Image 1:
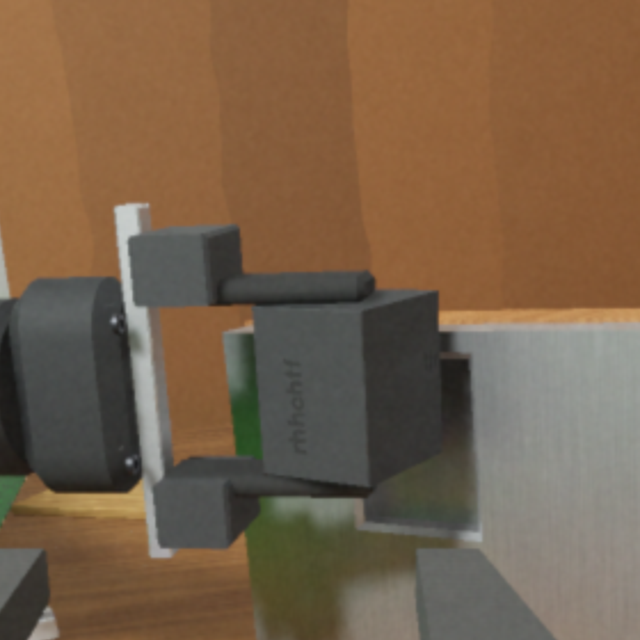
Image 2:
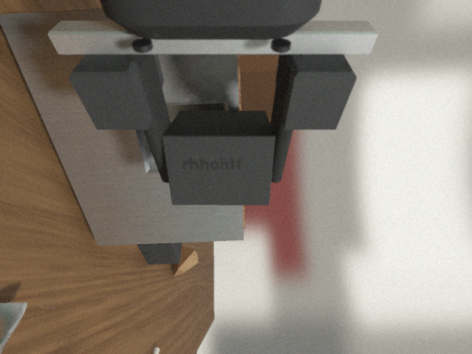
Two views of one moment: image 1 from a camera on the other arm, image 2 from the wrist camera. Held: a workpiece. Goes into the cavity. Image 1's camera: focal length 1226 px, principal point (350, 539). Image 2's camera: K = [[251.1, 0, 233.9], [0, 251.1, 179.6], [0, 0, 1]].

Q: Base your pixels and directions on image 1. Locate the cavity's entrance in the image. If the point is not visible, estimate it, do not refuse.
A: (411, 445)
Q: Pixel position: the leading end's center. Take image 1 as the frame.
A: (388, 369)
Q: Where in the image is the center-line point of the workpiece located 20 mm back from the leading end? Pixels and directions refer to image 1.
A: (345, 384)
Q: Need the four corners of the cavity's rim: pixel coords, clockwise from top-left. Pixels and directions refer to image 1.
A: (347, 358), (466, 359), (476, 534), (361, 523)
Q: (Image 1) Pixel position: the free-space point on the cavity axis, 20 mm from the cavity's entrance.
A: (370, 463)
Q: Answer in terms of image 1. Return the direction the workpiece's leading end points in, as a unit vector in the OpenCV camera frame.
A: [0.54, -0.29, 0.79]
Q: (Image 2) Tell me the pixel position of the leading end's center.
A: (223, 140)
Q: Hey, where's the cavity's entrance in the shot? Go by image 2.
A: (184, 139)
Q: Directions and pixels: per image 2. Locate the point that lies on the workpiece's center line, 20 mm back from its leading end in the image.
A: (221, 157)
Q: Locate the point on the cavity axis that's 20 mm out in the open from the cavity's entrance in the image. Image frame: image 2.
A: (176, 155)
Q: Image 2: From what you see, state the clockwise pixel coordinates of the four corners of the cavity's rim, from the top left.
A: (133, 108), (224, 103), (228, 167), (148, 170)
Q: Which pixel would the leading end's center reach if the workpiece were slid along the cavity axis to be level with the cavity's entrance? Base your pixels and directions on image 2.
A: (223, 135)
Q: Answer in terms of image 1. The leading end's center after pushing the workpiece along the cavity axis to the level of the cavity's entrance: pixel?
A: (401, 364)
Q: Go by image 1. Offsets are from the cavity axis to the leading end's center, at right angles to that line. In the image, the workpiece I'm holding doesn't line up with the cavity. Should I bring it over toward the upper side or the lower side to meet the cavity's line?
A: lower
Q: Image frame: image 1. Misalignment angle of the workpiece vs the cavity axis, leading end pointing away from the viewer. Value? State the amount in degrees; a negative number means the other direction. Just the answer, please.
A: -1
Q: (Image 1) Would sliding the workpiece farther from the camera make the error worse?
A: No
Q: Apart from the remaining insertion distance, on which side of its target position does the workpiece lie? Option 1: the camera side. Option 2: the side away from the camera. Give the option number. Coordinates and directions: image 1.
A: 1
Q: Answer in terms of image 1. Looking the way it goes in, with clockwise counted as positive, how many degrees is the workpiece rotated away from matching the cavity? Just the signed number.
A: +3
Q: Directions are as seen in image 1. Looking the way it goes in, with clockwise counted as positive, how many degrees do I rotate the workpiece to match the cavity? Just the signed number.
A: -3
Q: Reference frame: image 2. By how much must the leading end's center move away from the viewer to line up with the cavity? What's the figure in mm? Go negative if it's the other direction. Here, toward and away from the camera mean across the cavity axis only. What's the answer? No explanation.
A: 8.5
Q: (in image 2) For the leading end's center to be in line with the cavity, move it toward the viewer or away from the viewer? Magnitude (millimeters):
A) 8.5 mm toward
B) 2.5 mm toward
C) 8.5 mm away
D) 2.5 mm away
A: C
